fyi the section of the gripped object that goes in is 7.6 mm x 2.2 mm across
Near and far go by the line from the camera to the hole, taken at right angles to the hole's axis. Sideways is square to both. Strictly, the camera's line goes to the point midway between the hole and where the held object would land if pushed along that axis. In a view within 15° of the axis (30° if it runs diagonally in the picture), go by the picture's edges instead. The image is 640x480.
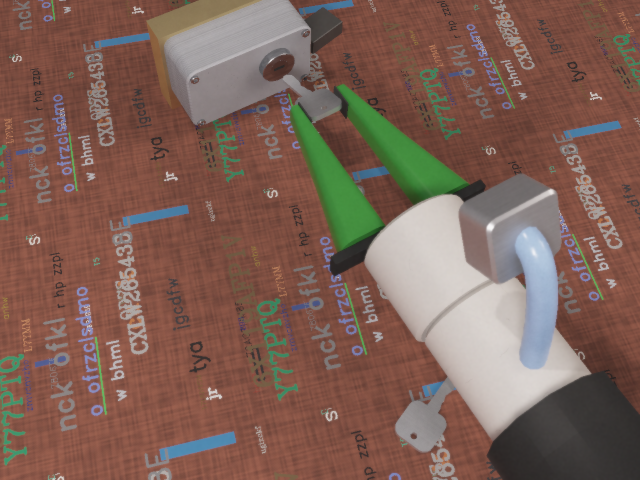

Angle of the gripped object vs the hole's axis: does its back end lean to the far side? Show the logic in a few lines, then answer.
If it were straight, the gripped object would be seen about 56° from end-on
It's seen about 39° from end-on
Its back end leans 56 - 39 = 17° to the near side, so its tip points to the far side
=> no

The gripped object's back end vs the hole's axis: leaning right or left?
right
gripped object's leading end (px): x=285, y=76
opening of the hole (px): x=279, y=67
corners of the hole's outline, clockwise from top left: x=274, y=68, x=284, y=64, x=284, y=67, x=274, y=71
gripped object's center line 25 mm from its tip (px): x=304, y=92
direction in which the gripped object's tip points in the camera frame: [-0.51, -0.54, 0.66]
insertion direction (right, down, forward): [-0.51, -0.76, 0.40]

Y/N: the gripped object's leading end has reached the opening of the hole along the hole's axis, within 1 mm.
no
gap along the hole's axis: 8.7 mm
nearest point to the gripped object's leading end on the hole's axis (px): x=285, y=76
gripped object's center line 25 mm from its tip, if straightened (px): x=304, y=102
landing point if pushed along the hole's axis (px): x=279, y=68
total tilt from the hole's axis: 20°
